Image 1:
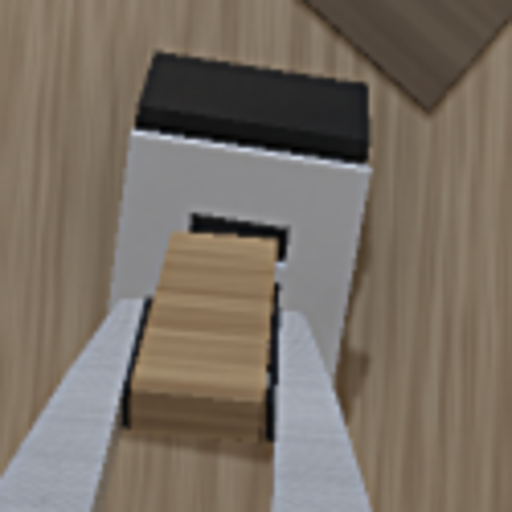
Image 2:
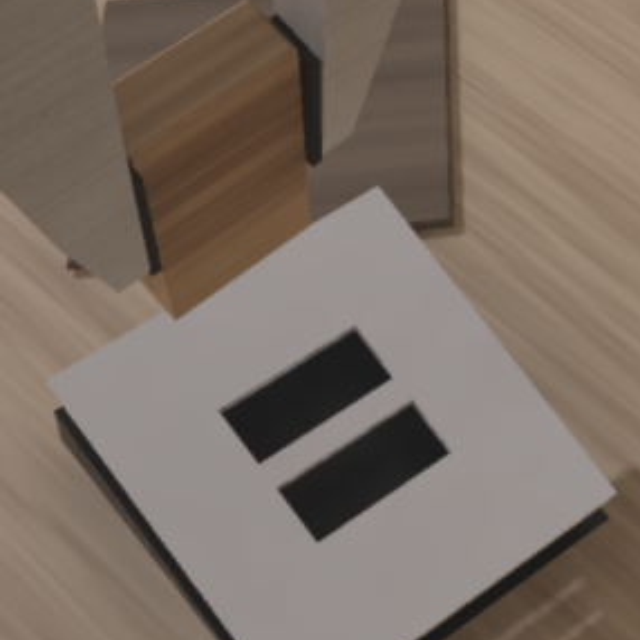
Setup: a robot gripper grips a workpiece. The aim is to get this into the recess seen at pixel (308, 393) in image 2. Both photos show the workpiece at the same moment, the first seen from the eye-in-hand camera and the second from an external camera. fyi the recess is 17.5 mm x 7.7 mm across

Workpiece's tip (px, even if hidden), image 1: [223, 252]
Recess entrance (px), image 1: [237, 240]
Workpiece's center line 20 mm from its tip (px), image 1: [210, 328]
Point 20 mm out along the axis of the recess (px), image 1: [229, 304]
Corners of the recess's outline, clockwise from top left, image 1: [191, 212], [290, 228], [284, 267], [185, 252]
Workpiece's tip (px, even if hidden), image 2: [224, 251]
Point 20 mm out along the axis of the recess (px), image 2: [305, 331]
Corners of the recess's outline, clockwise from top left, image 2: [217, 410], [355, 324], [395, 376], [258, 464]
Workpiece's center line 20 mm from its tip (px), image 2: [208, 167]
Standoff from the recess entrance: 23.1 mm
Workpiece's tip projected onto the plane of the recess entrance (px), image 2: [235, 330]
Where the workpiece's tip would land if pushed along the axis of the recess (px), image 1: [233, 183]
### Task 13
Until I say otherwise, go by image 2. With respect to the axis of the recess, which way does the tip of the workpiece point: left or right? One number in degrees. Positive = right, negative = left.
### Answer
1
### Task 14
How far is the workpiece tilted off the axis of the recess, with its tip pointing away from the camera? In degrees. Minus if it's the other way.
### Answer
0
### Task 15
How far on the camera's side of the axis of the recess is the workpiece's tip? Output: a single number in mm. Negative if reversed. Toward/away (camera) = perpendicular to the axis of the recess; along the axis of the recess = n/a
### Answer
-8.2
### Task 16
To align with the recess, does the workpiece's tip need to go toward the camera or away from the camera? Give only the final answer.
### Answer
Toward
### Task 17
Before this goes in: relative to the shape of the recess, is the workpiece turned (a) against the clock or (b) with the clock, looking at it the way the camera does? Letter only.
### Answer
a
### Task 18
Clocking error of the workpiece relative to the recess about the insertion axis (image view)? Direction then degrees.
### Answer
CCW 5 deg
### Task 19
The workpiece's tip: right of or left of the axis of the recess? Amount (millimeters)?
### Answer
7.0 mm left
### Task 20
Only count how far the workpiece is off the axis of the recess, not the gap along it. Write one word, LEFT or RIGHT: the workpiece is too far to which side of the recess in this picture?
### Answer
LEFT
